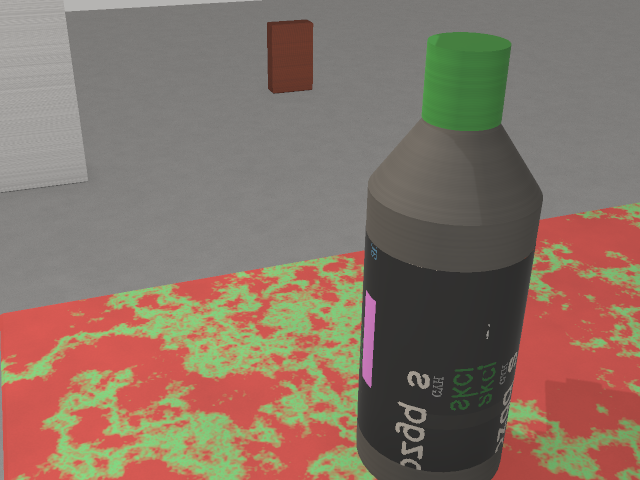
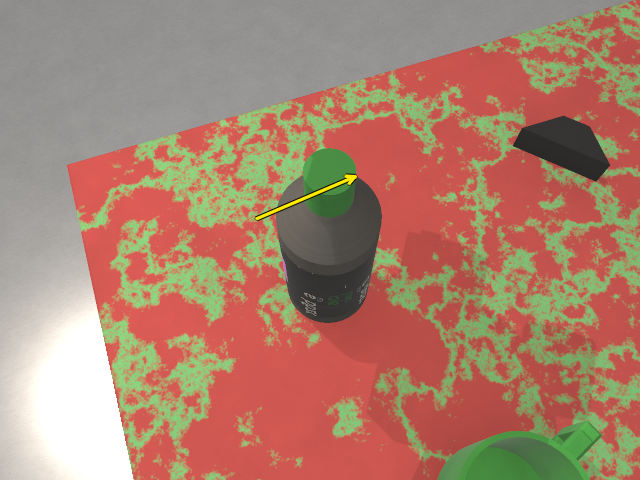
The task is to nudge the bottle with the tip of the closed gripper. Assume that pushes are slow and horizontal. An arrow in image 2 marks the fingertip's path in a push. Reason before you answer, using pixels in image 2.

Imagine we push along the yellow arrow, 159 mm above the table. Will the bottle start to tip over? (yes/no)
Center of mass: [328, 248]
Path: [256, 218] to [354, 176]
The push is 159 mm up, and the edge of the base is 32 mm past the center of mass.
Tipping takes table friction over about 0.2, and most tables have more.
Answer: yes
